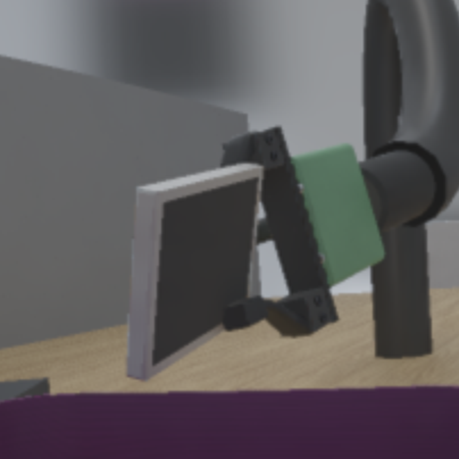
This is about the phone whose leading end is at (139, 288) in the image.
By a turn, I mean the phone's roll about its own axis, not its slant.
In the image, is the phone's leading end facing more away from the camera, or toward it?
Toward
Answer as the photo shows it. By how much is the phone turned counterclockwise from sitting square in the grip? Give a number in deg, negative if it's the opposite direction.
-24
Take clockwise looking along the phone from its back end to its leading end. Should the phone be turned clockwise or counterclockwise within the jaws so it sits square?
Clockwise
